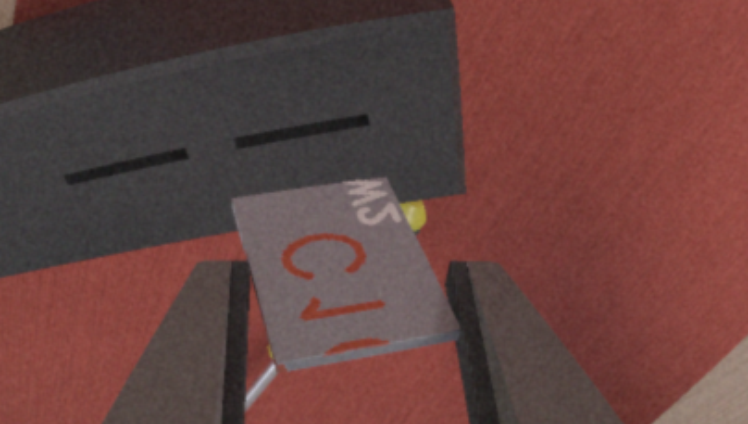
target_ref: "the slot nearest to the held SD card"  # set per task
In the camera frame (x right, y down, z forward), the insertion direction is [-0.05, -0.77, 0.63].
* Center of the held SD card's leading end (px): (310, 191)
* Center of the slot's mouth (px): (301, 131)
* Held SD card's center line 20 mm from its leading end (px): (345, 283)
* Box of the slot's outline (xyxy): [232, 113, 369, 149]
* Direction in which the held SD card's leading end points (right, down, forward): [-0.23, -0.75, 0.62]
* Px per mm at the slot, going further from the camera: 4.5
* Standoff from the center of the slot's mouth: 23.6 mm
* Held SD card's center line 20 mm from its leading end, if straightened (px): (318, 286)
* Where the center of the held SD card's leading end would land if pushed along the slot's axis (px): (302, 107)
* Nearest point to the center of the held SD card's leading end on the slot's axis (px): (308, 217)
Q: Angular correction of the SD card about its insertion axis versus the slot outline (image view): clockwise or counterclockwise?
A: counterclockwise
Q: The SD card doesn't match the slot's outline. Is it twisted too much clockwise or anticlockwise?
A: clockwise
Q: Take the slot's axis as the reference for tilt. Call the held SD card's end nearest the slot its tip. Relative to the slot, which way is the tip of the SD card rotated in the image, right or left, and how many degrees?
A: Left, 11 degrees
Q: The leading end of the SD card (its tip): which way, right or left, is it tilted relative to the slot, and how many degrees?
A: Left, 11°
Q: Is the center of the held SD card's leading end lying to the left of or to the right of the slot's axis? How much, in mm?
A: 0.6 mm right
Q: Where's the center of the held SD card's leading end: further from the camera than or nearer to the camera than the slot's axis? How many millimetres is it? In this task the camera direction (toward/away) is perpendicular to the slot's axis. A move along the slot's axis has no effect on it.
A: 5.2 mm nearer
